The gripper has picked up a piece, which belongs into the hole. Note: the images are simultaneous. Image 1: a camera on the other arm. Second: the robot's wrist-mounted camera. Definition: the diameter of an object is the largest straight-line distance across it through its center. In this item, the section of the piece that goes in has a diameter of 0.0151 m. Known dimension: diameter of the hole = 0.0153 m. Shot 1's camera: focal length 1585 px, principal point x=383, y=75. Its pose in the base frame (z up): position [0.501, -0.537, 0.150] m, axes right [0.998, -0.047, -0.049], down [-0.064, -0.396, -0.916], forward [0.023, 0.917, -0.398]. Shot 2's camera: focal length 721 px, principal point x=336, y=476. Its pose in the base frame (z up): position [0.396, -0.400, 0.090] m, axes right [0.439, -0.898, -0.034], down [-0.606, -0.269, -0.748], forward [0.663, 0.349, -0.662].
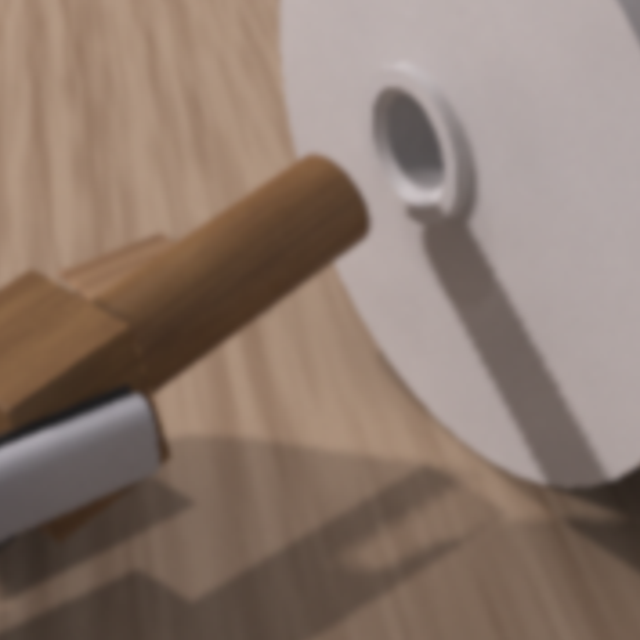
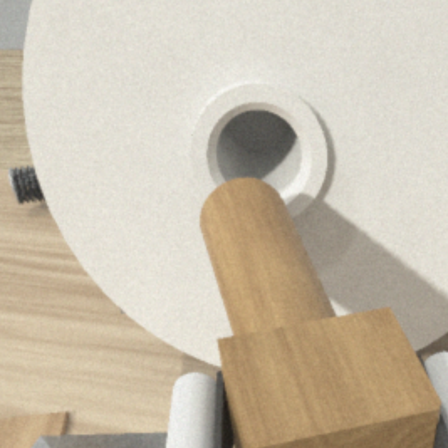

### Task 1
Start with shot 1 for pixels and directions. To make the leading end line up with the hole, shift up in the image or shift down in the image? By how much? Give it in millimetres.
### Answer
Up, 3.6 mm
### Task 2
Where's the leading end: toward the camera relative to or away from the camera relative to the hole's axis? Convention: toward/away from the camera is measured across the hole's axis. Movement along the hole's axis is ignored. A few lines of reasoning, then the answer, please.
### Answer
Shot 1: leading end at x=333, y=198, hole at x=406, y=146
Shot 2: leading end at x=243, y=220, hole at x=259, y=159
Let g be the gap along the axis, d the offset away from shot 1's camera, and s the offset downward in shot 1
s ≈ 3.6 mm
In shot 1 it looks 12.6 mm out along the axis: 0.86 g + 0.5 d = 12.6
In shot 2 it looks -3.3 mm across the axis (right is positive): -0.83 d + 0.55 s = -3.3
Solving: g = 11.0 mm, d = 6.4 mm
=> Away
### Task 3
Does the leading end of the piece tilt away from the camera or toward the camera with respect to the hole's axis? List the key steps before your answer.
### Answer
If it were straight, the piece would be seen about 63° from end-on
It's seen about 60° from end-on
Its tail end leans 63 - 60 = 3° toward the camera, so its leading end points away from the camera
=> Away
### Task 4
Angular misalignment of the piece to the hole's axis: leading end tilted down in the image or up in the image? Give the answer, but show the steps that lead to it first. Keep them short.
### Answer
Leading end at x=333, y=198
50 mm back along its center line: x=57, y=392
If it were straight, that would be at x=11, y=314
The difference has a component of 88.3 px down in the image
At about 7.76 px/mm, that's 88.3 / 7.76 = 11.4 mm
Its tail end leans asin(11.4 / 50) = 13° that way, so its leading end points up in the image
=> Up
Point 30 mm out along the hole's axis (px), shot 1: x=228, y=209
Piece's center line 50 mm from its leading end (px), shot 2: x=321, y=423
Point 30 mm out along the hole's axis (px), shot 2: x=263, y=226
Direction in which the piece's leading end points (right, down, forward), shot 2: [-0.28, -0.74, 0.61]
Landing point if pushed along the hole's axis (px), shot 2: x=243, y=196
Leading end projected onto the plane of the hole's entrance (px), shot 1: x=395, y=176
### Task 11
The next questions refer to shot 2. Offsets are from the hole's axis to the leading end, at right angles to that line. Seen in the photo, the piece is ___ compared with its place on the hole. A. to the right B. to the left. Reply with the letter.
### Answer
B
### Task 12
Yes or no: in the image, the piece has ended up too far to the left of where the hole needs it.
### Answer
Yes
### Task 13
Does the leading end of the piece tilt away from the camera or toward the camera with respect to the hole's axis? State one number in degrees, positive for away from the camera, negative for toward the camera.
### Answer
-8
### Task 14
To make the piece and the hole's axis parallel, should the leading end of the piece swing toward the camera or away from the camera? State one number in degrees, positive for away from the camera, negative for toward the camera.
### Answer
8
